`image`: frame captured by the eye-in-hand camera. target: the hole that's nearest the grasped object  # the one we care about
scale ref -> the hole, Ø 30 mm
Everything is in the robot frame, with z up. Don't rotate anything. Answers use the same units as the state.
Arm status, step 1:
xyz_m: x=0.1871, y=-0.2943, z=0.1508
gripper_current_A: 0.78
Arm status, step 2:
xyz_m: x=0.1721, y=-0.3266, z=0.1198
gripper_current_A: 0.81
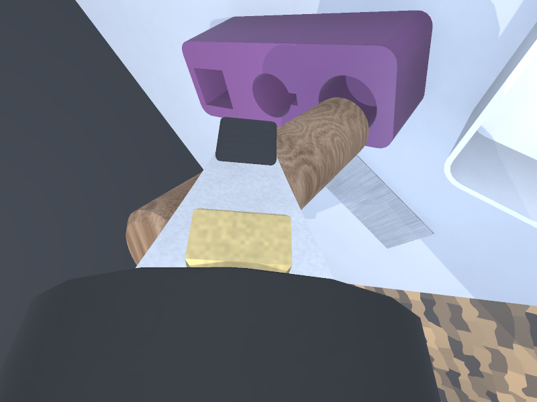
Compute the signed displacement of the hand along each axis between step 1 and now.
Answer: x=-0.0150, y=-0.0323, z=-0.0310
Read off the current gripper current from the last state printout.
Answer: 0.81 A
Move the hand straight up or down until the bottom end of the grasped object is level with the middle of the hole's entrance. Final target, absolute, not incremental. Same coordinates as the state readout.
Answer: x=0.1721, y=-0.3266, z=0.1107
